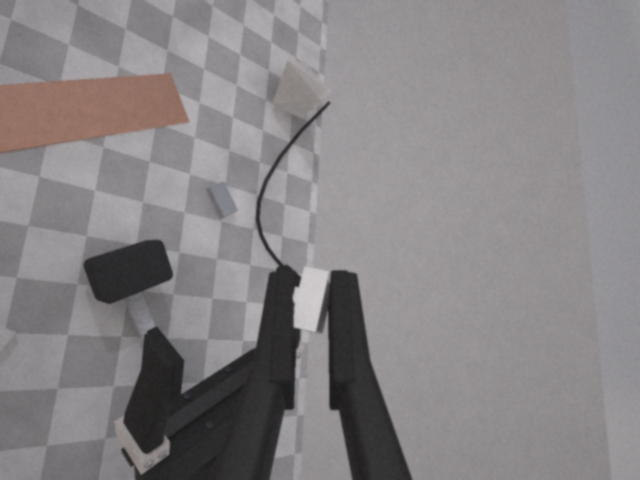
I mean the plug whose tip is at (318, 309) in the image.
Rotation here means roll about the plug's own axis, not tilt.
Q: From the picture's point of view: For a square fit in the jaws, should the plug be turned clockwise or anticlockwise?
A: Anticlockwise

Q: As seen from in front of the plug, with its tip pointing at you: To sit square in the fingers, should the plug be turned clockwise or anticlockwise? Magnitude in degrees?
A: Clockwise, 12.4 degrees

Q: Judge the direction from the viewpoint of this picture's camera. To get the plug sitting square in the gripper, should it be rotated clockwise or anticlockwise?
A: Anticlockwise
